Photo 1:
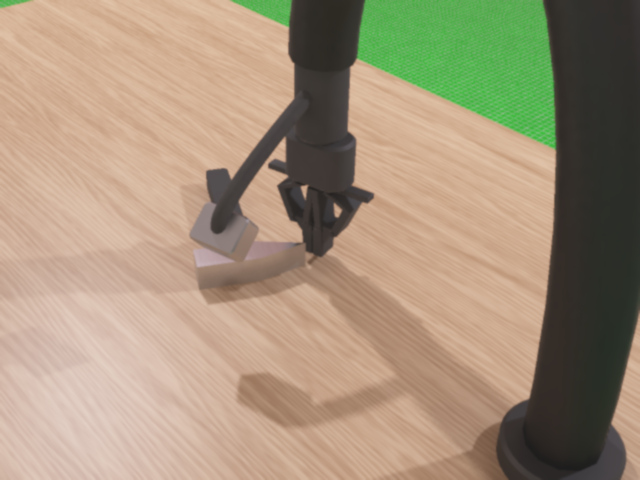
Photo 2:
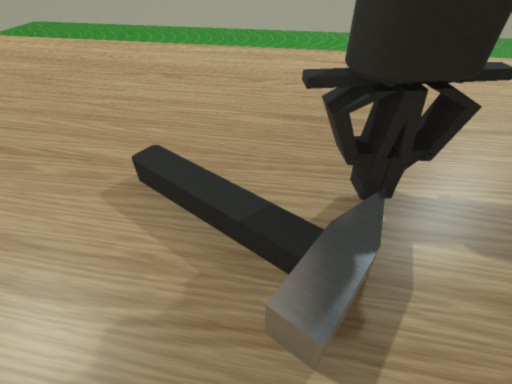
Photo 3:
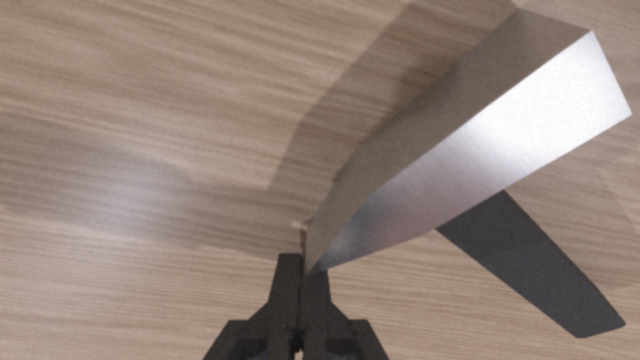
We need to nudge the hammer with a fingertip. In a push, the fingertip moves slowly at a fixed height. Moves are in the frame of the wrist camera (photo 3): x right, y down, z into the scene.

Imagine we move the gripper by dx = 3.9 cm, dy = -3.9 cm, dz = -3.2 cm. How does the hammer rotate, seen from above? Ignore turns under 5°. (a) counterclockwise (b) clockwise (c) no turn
b

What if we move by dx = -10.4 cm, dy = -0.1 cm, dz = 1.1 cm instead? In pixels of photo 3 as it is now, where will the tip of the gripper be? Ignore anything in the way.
(100, 259)

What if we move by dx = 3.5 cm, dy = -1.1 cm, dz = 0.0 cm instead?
(378, 243)

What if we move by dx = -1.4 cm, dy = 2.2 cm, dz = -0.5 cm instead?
(272, 319)

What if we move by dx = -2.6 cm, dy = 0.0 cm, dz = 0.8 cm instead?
(252, 262)

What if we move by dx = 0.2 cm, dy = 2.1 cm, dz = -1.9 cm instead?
(306, 331)
